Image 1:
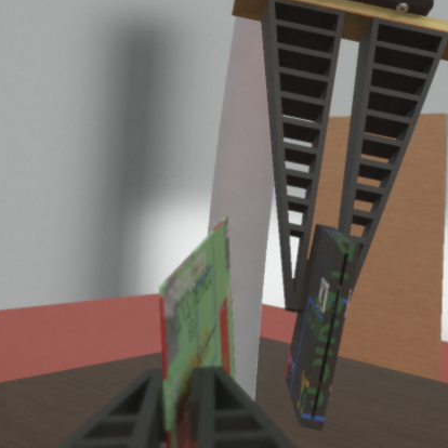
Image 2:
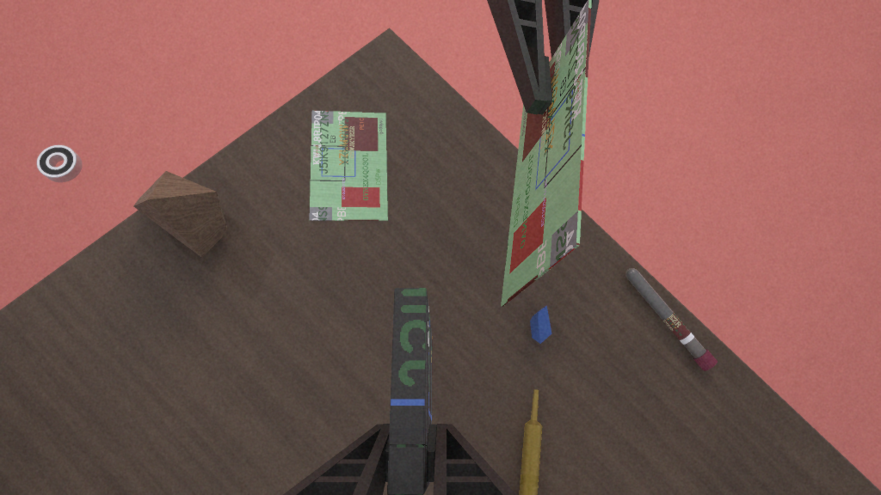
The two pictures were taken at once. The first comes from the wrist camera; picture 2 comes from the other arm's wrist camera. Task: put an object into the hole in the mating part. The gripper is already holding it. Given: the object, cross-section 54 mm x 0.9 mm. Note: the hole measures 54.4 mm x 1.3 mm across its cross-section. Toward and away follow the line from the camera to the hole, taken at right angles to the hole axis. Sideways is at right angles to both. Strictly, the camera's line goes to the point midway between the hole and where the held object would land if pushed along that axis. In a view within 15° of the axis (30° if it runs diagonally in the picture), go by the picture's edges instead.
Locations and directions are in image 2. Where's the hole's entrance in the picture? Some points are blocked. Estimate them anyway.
[416, 317]
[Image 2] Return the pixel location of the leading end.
[534, 280]
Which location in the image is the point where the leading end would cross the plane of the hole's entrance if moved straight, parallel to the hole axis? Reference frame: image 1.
[229, 296]
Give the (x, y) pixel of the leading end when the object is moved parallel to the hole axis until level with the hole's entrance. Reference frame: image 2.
[536, 312]
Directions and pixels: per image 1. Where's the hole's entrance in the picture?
[329, 335]
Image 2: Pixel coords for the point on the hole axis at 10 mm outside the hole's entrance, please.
[417, 284]
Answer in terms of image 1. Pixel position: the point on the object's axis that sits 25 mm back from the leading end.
[218, 329]
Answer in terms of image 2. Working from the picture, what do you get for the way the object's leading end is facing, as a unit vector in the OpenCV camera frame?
[-0.15, 0.90, -0.42]
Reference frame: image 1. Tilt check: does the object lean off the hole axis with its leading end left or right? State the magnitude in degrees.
9° right
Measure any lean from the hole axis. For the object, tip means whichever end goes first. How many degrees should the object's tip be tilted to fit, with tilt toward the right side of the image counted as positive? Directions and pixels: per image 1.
-9°
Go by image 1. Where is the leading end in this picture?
[230, 303]
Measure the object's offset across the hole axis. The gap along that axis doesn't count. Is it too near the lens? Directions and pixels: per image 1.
Yes
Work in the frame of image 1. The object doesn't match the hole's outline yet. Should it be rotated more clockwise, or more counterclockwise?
It should be rotated more clockwise.
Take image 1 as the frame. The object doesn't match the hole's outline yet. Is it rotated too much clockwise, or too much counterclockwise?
It's rotated too much counterclockwise.
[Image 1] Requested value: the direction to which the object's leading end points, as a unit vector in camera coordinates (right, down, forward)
[0.15, -0.03, 0.99]
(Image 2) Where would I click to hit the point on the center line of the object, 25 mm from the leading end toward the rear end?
[540, 206]
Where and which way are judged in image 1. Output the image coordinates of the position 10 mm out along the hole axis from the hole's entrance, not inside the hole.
[335, 345]
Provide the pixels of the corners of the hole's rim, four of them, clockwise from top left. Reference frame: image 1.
[344, 255], [348, 256], [315, 416], [311, 415]
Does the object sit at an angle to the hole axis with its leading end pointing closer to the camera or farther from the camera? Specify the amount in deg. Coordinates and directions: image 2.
5° closer
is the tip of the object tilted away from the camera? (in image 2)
no
